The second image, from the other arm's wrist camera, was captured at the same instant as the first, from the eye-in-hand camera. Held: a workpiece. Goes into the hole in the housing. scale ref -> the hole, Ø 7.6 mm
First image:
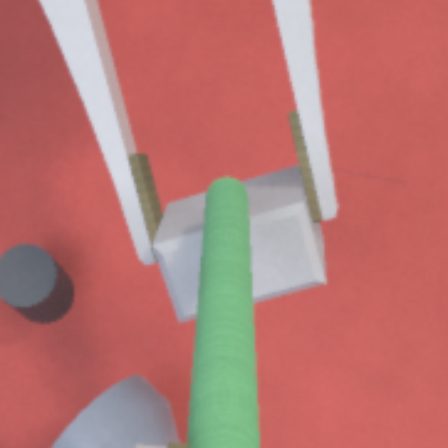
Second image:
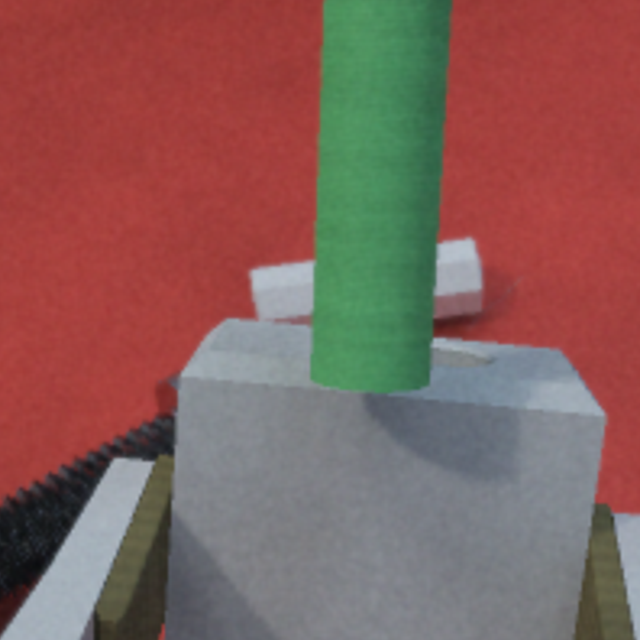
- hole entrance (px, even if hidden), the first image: (222, 271)
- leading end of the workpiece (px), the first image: (227, 198)
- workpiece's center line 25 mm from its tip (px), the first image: (226, 245)
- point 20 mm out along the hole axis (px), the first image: (215, 313)
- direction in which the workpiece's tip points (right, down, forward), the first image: [0.01, -0.49, 0.87]
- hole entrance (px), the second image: (437, 353)
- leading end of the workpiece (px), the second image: (370, 380)
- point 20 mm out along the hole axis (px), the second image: (470, 53)
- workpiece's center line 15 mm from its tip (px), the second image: (382, 125)
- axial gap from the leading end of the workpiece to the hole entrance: 0 mm
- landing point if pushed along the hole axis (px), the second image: (369, 385)
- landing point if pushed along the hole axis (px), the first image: (227, 198)

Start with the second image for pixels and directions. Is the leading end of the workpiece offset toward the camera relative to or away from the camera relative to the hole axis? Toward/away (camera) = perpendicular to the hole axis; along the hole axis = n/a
toward

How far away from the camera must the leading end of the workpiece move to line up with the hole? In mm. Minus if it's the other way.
13

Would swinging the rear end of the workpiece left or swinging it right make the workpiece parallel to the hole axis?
right

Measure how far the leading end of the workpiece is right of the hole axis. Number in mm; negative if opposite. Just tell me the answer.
-4

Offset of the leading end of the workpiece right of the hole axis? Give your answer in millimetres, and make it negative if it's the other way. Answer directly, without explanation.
-4
